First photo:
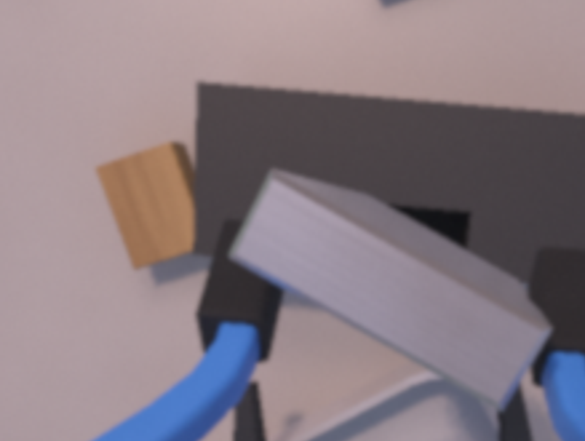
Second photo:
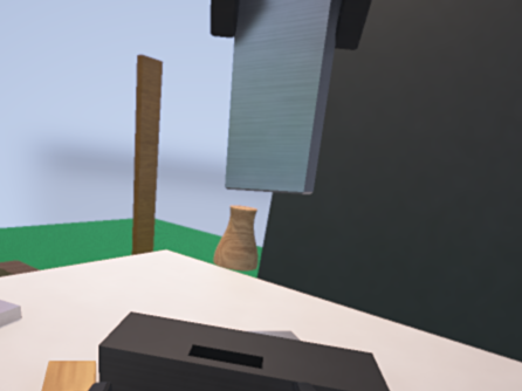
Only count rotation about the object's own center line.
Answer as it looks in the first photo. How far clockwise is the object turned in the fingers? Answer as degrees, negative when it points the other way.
24.0
